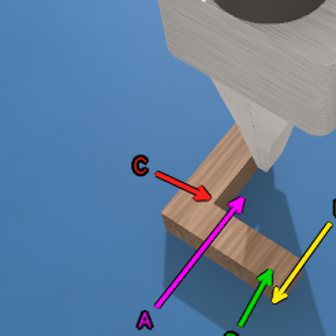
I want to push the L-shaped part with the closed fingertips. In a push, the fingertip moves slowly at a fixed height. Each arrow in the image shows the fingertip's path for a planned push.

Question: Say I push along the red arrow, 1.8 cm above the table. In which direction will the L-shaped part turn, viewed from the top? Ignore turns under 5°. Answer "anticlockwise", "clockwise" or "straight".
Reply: straight
